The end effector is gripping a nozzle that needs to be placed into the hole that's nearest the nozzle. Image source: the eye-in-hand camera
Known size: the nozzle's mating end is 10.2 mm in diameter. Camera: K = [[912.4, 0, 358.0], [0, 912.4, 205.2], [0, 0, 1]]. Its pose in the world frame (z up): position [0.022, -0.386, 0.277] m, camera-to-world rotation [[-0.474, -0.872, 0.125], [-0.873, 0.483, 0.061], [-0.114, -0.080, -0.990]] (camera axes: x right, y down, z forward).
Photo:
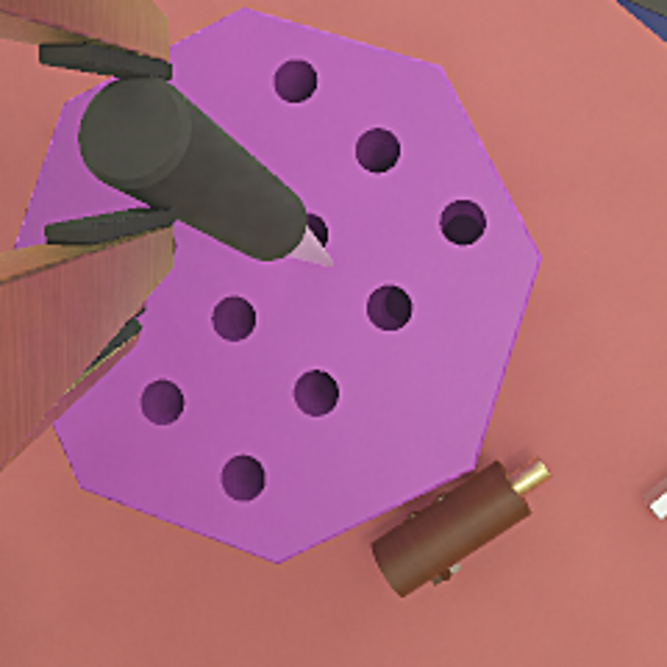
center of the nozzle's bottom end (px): x=329, y=263
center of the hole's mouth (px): x=305, y=234
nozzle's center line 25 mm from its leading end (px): x=305, y=246
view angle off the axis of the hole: 10 degrees
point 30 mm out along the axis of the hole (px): x=281, y=228
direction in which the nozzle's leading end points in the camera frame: [0.18, 0.20, 0.96]

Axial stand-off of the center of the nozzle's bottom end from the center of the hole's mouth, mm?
Hard to tell when looking along the axis: probably 0 to 22 mm. A look from the side would settle it.
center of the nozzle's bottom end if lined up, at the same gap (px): x=304, y=234
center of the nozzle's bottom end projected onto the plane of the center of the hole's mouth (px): x=330, y=263

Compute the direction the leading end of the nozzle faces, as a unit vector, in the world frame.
[-0.14, 0.00, -0.99]

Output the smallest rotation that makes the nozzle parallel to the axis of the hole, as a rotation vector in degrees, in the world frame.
[0, -8, 0]

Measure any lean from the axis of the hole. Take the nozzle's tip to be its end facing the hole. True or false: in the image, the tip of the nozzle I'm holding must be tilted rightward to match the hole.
False

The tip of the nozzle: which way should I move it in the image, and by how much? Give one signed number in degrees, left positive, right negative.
4°

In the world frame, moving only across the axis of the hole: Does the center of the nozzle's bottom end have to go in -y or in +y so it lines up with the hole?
+y

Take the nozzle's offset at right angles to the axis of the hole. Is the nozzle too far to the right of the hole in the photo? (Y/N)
Y

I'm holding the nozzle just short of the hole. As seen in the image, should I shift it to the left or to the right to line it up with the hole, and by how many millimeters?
To the left, 6.2 mm

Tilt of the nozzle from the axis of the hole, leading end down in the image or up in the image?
down

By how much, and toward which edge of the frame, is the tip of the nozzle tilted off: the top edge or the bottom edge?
7° toward the bottom edge

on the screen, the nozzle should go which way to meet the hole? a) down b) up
b
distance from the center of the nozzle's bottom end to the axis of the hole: 9.3 mm
